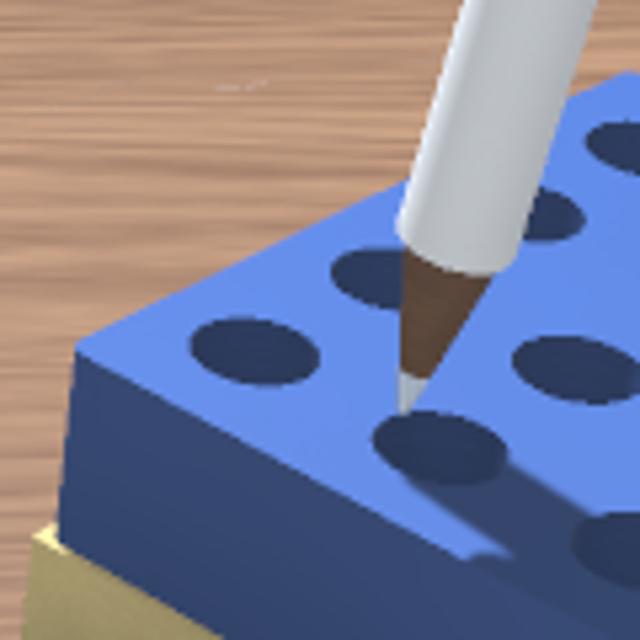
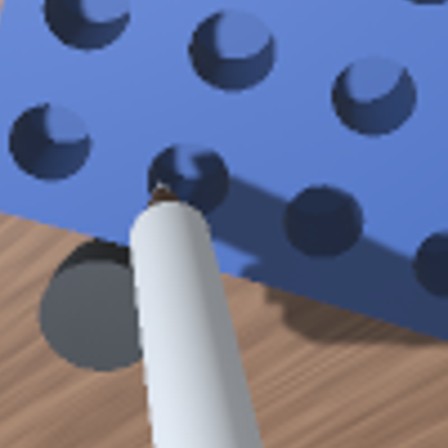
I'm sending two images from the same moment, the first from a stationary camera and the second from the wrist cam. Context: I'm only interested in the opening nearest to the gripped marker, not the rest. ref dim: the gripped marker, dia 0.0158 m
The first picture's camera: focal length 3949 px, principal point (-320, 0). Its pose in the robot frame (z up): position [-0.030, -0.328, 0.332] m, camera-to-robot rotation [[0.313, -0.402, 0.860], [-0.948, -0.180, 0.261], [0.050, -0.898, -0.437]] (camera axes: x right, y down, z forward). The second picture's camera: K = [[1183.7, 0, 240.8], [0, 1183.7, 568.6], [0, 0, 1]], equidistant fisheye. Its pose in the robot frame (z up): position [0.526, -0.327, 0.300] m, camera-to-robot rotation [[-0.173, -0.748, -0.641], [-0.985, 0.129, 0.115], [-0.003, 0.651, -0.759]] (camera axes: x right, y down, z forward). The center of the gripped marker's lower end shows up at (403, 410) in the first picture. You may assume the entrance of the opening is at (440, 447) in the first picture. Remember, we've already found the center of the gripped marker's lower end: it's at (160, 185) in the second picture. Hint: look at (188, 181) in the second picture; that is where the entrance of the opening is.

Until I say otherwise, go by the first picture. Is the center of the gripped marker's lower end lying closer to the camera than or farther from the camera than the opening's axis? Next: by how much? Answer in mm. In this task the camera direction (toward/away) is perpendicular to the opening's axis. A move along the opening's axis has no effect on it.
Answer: 1.9 mm farther

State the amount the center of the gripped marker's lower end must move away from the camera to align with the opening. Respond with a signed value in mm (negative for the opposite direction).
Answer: -1.9

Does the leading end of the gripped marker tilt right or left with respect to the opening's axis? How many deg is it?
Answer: 7 degrees left

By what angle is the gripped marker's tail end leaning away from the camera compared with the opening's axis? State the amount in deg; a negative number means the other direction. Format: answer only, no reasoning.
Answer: -2

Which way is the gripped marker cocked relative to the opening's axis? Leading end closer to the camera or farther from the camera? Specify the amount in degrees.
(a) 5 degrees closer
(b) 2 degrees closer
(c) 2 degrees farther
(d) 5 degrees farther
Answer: c
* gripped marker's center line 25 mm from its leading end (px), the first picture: (450, 256)
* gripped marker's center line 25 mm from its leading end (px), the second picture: (168, 232)
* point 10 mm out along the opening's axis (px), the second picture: (186, 198)
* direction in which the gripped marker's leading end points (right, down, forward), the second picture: [-0.13, -0.65, 0.75]
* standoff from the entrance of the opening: 3.7 mm
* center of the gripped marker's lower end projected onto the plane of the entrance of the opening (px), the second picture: (161, 179)
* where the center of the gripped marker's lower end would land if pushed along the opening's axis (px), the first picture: (399, 433)
